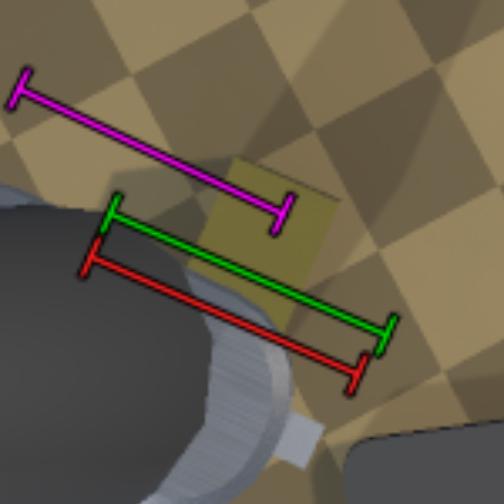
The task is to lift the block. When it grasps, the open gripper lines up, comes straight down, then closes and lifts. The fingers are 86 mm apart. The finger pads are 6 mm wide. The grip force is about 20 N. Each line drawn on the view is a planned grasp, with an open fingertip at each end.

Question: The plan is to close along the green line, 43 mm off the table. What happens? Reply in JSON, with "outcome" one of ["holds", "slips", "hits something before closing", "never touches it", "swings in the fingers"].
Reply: {"outcome": "never touches it"}
